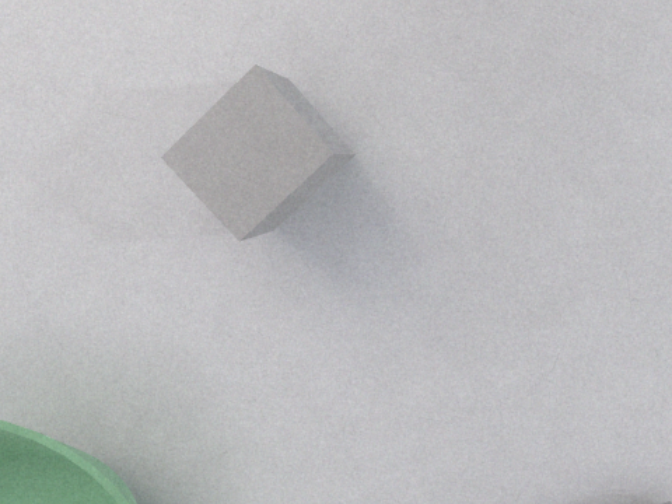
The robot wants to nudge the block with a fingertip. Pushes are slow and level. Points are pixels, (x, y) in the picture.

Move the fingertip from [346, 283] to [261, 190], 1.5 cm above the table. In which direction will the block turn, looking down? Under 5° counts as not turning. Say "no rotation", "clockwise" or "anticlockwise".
clockwise
